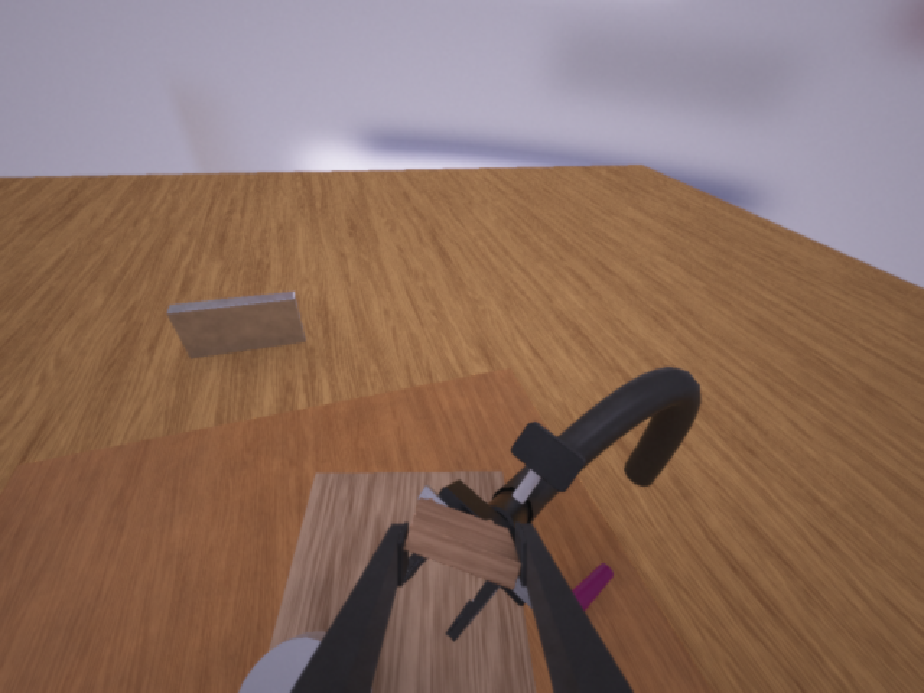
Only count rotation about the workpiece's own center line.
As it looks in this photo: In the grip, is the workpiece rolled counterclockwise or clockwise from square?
Clockwise
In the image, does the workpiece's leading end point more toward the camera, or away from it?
Away
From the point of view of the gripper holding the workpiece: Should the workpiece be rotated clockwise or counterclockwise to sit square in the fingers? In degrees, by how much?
Counterclockwise, 19.7°
